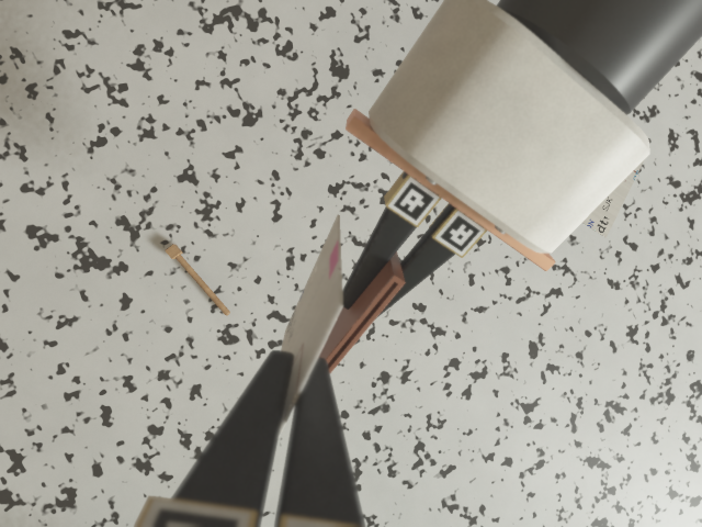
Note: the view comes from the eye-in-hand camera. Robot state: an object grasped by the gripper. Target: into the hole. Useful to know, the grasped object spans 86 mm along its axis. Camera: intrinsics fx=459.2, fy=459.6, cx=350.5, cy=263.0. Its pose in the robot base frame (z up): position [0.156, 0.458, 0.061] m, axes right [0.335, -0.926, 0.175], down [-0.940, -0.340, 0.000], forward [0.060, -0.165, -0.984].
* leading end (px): (311, 274)
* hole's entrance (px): (358, 329)
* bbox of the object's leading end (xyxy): [286, 217, 338, 327]
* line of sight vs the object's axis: 20 degrees
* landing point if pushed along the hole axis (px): (312, 270)
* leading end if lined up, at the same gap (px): (359, 334)
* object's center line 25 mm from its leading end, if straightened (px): (306, 305)

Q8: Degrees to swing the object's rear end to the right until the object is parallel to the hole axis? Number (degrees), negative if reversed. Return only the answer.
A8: -1

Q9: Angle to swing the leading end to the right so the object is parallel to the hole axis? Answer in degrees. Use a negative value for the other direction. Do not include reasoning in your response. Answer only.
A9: 1

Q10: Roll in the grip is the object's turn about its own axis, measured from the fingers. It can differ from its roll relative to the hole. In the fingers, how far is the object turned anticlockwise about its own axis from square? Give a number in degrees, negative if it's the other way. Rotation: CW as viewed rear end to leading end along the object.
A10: -13

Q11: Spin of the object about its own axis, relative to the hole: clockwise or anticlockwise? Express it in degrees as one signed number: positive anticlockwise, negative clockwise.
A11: 10

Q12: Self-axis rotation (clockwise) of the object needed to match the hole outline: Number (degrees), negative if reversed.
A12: 10

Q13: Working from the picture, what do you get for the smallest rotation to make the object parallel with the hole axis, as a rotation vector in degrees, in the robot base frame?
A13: [1, -6, 0]

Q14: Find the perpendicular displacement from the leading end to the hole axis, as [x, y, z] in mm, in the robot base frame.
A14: [-17.3, -28.8, -8.5]

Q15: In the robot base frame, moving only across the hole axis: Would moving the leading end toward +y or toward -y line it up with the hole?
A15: -y

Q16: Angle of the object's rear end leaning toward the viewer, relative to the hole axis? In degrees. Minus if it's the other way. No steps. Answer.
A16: 6

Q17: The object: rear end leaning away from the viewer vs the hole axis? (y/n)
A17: no

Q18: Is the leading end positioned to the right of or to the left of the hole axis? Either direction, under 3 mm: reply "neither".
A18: left

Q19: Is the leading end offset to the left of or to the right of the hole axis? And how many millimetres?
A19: 21 mm left

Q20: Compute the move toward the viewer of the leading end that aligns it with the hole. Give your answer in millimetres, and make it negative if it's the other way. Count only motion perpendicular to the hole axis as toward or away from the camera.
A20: -28
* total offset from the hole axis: 35 mm
